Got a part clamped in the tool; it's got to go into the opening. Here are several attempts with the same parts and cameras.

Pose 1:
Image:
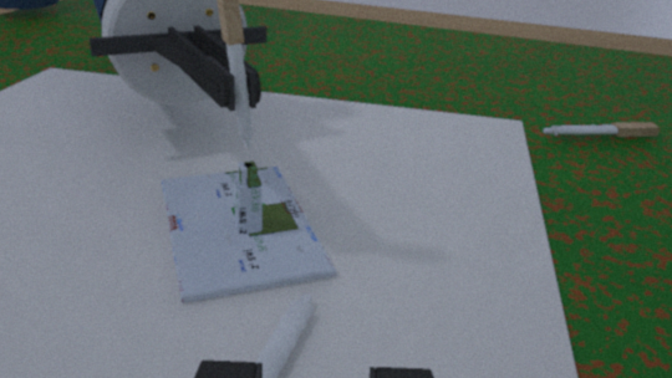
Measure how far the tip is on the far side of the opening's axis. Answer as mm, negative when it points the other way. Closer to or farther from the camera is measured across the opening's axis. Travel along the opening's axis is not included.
-2.3
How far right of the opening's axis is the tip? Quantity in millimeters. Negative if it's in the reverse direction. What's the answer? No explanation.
+0.3
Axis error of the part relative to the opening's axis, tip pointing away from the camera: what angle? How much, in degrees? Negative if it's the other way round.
+5
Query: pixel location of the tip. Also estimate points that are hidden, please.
(248, 147)
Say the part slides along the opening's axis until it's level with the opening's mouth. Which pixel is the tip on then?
(248, 167)
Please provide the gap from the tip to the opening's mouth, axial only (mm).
10.4

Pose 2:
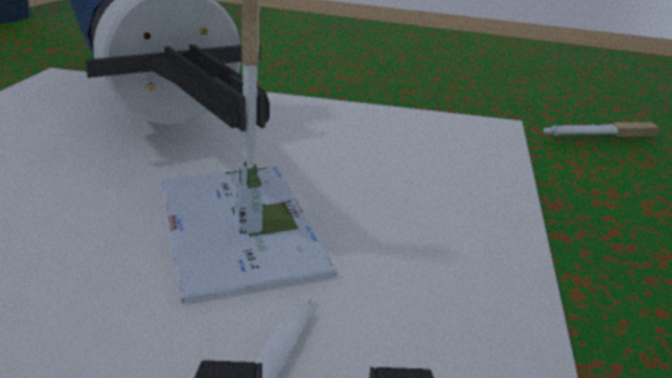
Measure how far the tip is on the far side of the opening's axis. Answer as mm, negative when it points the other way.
-3.8
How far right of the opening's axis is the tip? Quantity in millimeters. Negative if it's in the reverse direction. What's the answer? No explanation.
+0.7
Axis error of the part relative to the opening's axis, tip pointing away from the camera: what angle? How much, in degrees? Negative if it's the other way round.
+4
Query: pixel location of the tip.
(249, 167)
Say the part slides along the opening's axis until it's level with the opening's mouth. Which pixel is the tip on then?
(249, 168)
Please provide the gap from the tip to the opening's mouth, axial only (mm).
0.9
